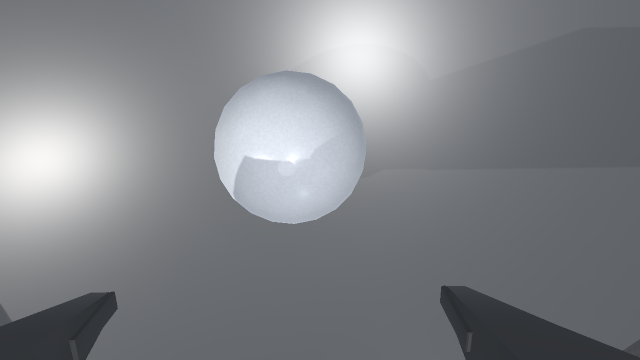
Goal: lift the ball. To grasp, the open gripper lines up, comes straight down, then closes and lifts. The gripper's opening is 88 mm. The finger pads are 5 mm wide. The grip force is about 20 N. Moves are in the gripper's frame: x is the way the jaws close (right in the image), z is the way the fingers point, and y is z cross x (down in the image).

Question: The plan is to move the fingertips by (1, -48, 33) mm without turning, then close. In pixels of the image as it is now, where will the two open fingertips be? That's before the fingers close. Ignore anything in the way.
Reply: (145, 106) and (424, 103)

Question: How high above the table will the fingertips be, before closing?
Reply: 40 mm

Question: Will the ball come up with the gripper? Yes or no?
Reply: No

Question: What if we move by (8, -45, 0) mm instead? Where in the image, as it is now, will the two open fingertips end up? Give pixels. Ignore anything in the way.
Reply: (122, 134) and (489, 129)

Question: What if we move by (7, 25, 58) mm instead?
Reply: (204, 272) and (410, 268)

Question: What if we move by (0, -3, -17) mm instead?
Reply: (79, 331) and (464, 324)

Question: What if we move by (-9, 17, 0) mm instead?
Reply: (95, 352) and (405, 346)
